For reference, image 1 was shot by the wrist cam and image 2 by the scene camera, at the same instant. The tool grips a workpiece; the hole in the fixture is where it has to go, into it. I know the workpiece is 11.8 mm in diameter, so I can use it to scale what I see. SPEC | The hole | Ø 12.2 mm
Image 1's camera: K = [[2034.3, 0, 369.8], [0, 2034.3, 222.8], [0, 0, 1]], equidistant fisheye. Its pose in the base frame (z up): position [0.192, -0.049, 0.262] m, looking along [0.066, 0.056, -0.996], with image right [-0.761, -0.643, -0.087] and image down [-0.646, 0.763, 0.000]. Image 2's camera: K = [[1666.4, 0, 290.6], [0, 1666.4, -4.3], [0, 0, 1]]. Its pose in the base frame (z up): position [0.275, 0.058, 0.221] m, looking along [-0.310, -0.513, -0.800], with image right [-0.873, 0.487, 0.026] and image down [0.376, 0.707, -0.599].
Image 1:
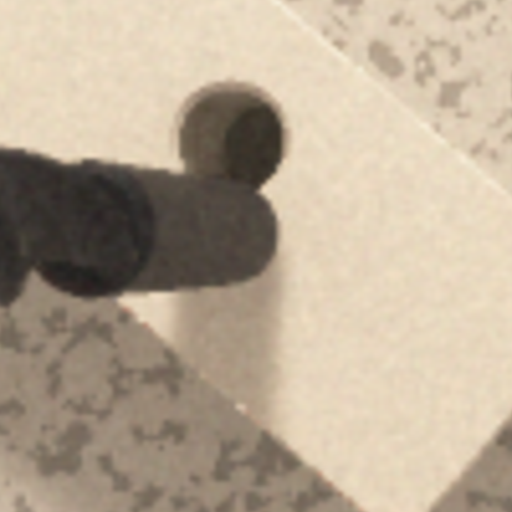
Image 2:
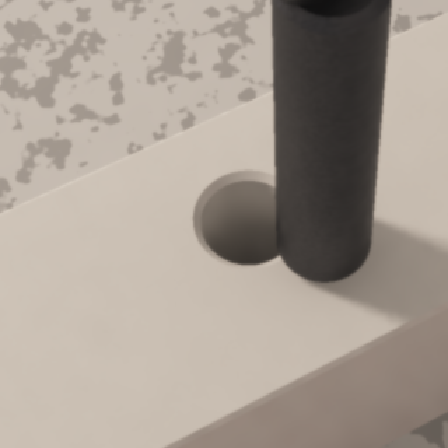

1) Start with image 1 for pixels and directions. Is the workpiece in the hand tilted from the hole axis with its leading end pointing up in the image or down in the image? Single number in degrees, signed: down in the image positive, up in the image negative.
1
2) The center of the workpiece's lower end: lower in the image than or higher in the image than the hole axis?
Lower
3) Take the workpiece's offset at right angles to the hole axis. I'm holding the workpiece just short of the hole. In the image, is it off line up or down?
down
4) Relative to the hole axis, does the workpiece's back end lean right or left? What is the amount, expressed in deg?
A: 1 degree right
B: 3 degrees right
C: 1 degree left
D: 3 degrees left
D
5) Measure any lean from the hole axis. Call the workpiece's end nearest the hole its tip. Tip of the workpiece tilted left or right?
Right
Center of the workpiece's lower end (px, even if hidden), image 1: [229, 232]
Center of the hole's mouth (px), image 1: [230, 142]
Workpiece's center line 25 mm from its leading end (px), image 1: [177, 231]
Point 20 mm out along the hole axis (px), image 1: [199, 135]
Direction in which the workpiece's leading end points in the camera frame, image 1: [0.14, 0.01, 0.99]
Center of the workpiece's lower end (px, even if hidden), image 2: [323, 242]
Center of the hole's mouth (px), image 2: [248, 218]
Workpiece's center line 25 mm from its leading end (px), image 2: [327, 145]
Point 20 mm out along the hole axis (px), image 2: [249, 133]
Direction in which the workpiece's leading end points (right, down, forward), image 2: [0.00, 0.56, 0.83]
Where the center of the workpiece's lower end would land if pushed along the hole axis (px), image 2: [323, 244]
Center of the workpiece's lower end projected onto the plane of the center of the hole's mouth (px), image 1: [229, 232]
